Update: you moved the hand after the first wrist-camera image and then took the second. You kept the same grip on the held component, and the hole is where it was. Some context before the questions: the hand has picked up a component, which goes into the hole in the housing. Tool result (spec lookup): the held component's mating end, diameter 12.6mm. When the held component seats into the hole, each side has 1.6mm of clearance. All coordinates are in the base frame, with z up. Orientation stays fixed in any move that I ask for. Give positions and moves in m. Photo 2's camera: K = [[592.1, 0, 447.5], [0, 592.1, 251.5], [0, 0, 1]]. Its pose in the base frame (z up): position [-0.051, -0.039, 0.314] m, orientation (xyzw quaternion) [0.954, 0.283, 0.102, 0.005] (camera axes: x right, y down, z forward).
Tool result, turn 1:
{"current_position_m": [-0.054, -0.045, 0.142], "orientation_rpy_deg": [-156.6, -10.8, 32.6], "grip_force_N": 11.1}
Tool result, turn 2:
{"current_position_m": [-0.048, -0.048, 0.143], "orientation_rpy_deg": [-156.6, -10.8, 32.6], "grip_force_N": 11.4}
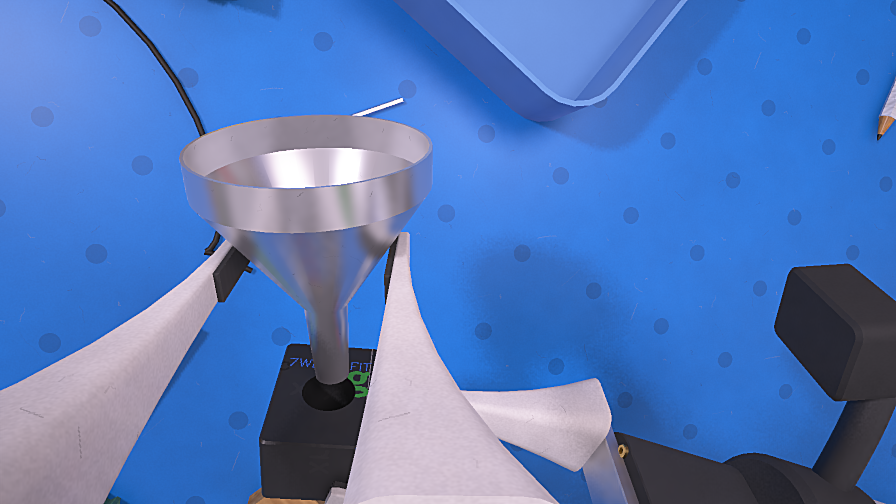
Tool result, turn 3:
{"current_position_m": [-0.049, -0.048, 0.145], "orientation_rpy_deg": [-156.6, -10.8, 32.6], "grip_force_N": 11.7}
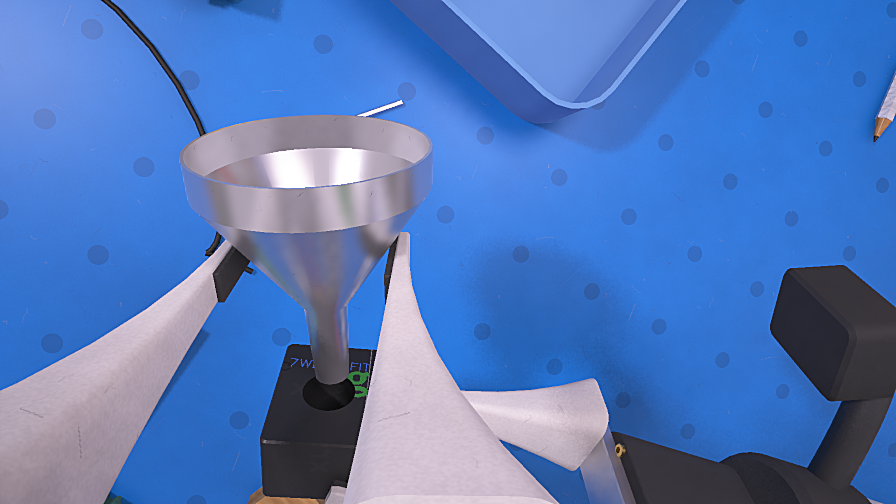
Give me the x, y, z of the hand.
[-0.049, -0.048, 0.145]
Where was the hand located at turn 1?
[-0.054, -0.045, 0.142]
